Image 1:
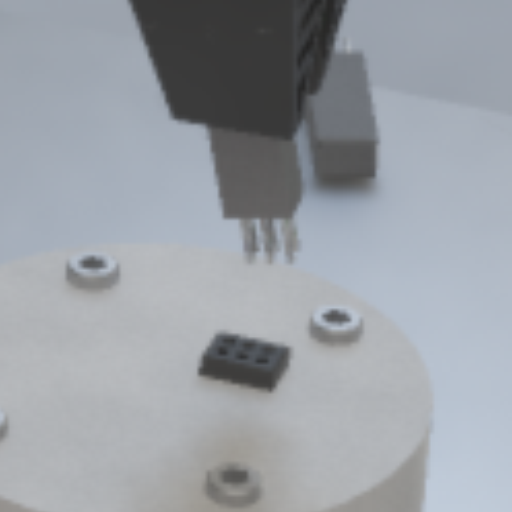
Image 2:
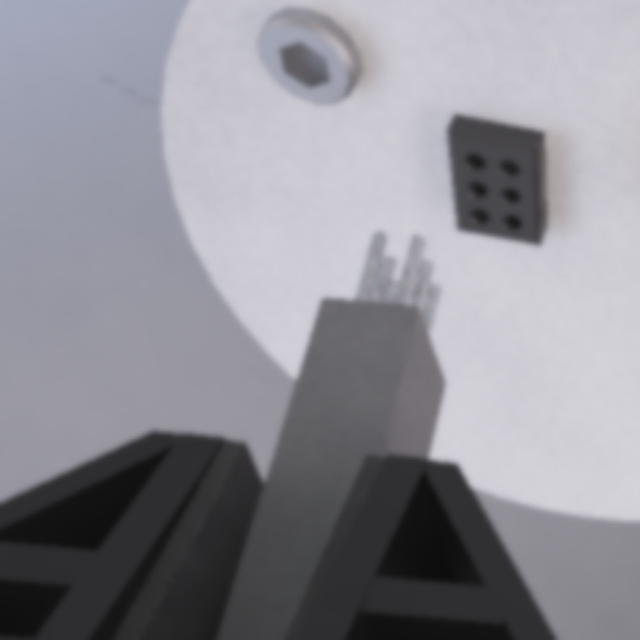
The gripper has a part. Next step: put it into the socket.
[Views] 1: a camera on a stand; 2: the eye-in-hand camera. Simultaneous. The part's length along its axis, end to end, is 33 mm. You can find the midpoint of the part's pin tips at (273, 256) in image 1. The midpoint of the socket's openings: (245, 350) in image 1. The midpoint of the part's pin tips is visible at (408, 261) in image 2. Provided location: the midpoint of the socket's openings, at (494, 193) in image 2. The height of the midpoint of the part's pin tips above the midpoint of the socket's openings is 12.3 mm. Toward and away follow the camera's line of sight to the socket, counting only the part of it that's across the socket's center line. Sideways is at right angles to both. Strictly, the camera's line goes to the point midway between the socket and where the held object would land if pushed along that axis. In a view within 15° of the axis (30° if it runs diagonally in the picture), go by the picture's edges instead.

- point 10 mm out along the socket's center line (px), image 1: (250, 281)
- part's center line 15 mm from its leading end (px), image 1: (254, 149)
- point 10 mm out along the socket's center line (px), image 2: (462, 270)
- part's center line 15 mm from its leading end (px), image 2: (362, 437)
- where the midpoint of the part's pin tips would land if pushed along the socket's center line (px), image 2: (453, 166)
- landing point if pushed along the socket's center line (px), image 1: (267, 342)

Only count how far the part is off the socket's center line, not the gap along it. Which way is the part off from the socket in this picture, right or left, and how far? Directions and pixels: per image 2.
Left, 3.5 mm

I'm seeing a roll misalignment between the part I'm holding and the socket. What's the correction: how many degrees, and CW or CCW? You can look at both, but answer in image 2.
4° CW

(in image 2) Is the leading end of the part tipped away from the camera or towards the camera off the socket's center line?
towards

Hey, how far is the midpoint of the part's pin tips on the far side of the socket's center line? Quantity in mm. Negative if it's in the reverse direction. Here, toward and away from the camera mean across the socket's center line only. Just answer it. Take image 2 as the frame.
-0.6

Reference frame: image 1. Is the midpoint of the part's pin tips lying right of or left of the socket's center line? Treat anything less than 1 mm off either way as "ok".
right

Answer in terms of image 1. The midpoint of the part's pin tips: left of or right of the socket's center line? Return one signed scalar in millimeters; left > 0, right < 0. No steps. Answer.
-2.6

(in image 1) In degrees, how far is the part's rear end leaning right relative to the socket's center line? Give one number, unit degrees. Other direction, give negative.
-12

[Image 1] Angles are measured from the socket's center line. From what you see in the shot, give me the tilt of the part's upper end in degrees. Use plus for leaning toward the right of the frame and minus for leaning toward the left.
-12°
